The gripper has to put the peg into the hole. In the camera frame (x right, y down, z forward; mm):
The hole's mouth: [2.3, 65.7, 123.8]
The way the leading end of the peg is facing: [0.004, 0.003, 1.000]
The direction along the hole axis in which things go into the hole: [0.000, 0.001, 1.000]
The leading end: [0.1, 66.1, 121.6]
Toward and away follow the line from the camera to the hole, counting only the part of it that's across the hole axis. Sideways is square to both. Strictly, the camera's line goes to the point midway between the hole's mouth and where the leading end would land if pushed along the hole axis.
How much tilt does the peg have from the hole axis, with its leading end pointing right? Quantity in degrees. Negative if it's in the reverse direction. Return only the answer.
0

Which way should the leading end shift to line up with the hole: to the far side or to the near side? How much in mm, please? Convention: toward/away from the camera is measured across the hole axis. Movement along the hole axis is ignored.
0 mm

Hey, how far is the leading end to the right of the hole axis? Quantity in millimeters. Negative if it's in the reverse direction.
-2
